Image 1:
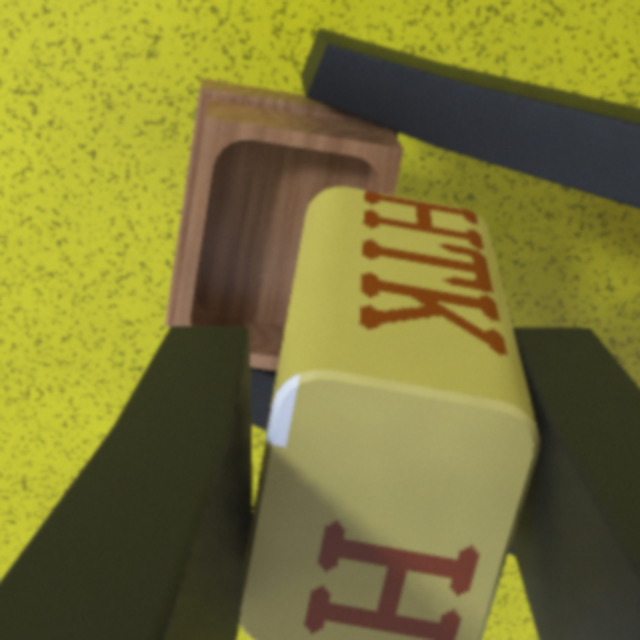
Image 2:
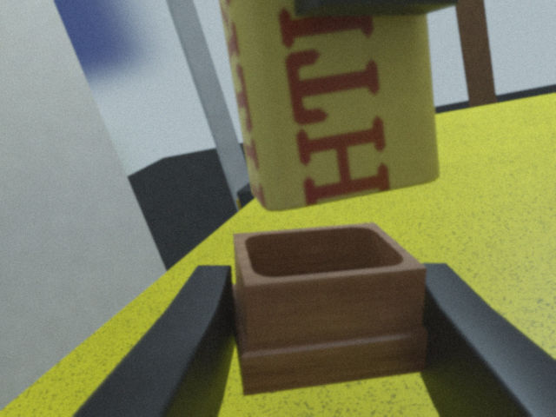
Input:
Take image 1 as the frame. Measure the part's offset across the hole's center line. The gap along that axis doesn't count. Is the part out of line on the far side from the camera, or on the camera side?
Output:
On the far side from the camera, 4 mm.

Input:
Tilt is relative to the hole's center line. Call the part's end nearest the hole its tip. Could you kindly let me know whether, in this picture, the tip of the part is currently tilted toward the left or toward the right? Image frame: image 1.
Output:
The tip is tilted toward the right.

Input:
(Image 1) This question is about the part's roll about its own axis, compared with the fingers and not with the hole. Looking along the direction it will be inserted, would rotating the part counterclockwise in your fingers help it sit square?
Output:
Yes

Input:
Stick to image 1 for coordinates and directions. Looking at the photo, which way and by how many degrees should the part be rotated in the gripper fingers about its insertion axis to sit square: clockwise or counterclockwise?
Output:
counterclockwise, 10°

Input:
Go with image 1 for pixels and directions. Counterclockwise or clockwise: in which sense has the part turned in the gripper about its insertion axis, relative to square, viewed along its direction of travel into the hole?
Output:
Clockwise

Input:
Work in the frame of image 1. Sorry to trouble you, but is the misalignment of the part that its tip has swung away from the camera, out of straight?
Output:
No

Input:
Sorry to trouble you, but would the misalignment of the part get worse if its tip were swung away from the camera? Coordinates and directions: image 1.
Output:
No

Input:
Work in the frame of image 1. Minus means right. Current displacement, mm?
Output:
-11 mm

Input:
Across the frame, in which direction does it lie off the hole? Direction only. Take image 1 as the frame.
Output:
right
